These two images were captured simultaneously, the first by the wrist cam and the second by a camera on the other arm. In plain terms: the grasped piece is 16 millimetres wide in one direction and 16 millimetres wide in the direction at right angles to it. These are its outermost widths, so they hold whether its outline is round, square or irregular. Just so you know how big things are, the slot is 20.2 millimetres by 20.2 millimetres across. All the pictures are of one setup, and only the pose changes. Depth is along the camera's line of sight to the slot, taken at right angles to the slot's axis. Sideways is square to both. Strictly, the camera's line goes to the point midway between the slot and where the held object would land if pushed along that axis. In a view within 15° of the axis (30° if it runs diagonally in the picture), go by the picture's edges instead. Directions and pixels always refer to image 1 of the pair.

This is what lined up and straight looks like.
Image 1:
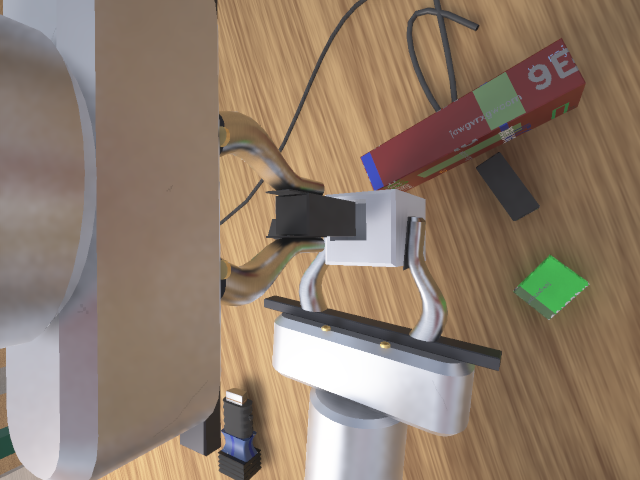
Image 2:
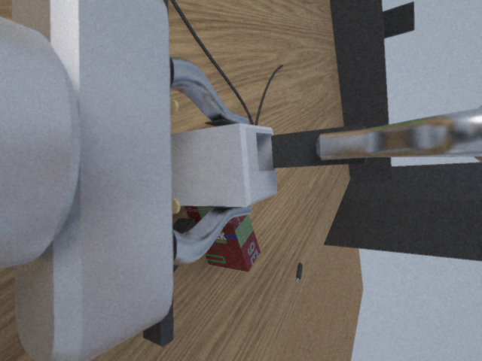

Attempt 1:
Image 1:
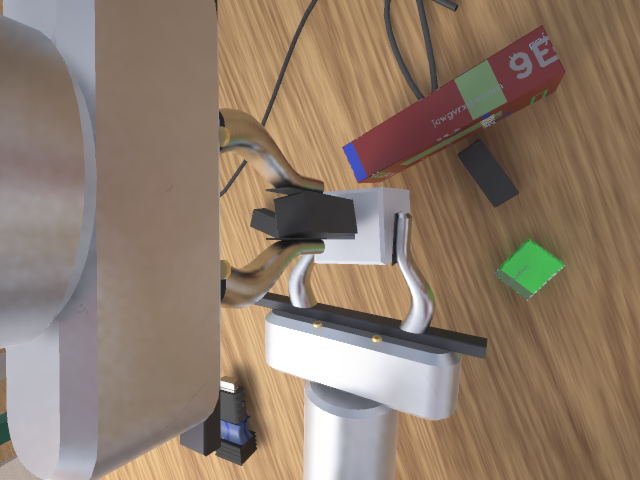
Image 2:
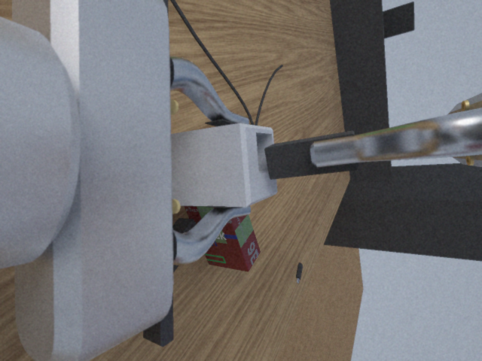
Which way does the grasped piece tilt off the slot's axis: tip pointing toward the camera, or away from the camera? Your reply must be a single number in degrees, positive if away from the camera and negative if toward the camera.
-3.3

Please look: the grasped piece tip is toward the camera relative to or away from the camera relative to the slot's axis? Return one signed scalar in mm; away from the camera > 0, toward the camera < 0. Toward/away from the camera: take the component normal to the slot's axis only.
-4.6

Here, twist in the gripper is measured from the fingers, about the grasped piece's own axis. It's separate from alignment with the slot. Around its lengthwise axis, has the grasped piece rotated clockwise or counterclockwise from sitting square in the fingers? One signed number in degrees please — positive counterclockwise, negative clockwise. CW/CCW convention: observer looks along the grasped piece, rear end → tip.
+8.3
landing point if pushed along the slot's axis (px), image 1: (343, 219)
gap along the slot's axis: 2.6 mm

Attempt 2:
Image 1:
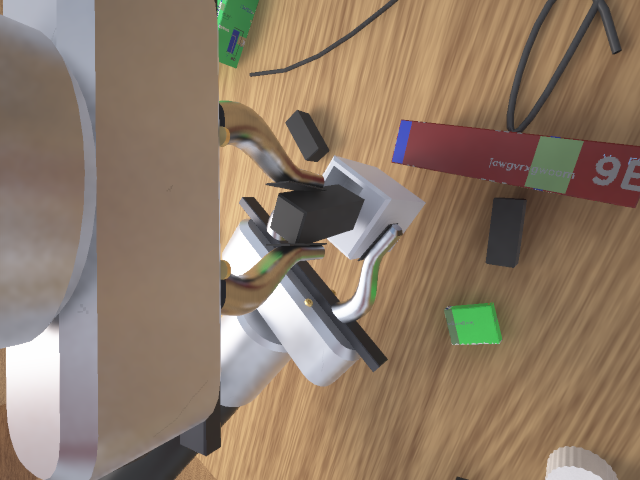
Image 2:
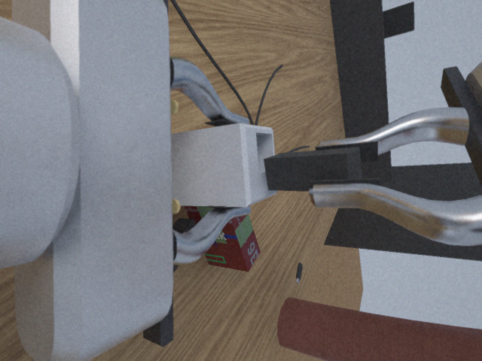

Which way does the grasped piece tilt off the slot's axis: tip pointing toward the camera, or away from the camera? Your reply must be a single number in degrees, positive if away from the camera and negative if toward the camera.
-5.4

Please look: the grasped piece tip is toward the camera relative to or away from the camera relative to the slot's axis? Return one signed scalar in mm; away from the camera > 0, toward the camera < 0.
-8.0

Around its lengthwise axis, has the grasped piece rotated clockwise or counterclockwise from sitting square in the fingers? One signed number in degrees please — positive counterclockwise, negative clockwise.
-31.8
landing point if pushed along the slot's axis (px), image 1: (350, 206)
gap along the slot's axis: 3.9 mm

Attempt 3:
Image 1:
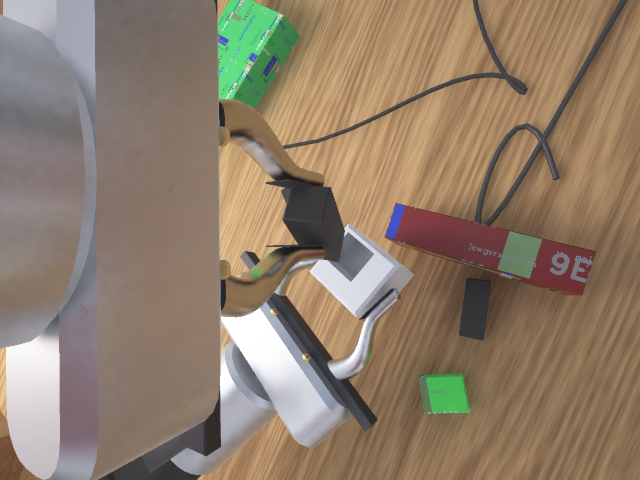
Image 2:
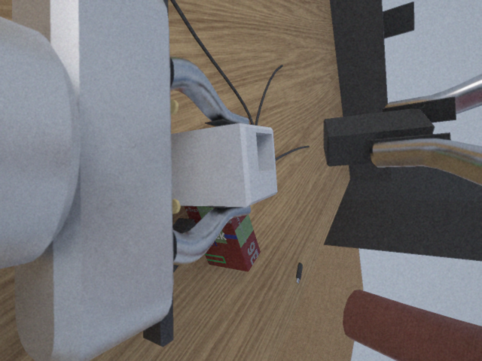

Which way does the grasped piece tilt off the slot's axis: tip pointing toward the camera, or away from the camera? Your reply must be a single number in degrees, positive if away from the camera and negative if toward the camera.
+4.3

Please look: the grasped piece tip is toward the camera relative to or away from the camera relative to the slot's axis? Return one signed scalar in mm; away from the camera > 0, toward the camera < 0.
+2.1

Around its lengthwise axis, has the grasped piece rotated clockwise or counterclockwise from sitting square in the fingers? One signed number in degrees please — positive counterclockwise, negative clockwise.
-7.1
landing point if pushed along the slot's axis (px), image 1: (346, 254)
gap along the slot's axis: 30.3 mm

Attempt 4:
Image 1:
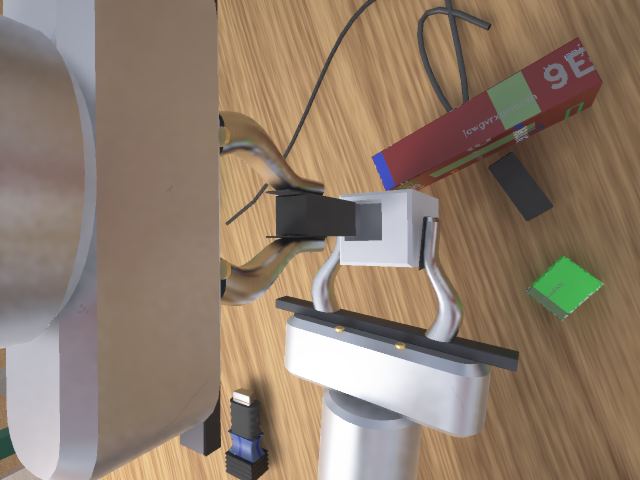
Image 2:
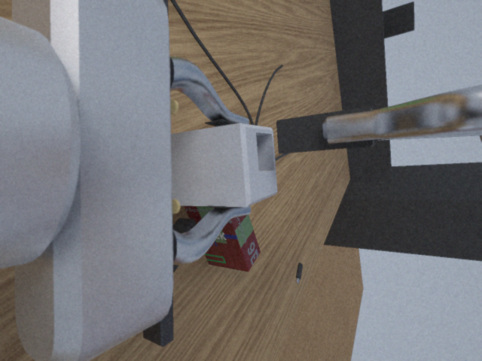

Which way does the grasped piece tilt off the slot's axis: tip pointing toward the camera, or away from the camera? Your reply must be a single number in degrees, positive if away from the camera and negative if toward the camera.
0.0

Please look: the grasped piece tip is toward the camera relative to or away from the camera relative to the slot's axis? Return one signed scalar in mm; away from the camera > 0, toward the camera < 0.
+6.7

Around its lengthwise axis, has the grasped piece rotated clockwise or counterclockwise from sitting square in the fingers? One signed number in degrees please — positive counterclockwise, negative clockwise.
0.0
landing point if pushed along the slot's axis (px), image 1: (350, 220)
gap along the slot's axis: 9.7 mm

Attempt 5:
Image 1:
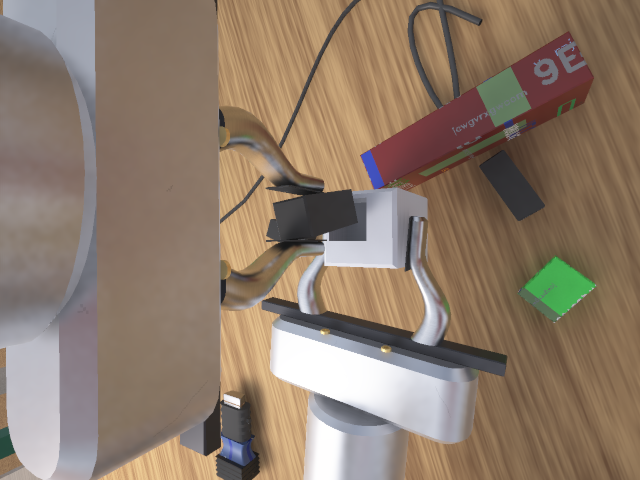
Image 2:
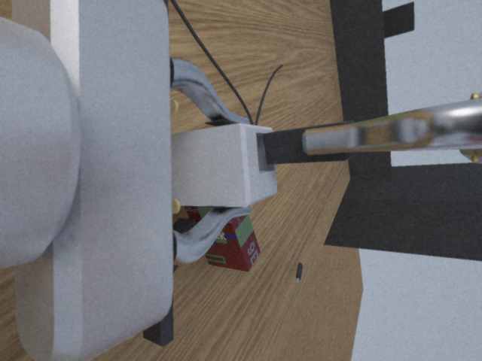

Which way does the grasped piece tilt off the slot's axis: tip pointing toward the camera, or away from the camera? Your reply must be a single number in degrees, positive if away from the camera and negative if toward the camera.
+1.9

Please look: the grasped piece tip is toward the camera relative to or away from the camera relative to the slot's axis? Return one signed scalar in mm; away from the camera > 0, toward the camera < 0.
+3.5

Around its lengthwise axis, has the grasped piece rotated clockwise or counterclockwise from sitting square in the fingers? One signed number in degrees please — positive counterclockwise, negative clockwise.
+7.0
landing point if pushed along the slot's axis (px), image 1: (342, 208)
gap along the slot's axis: 1.5 mm
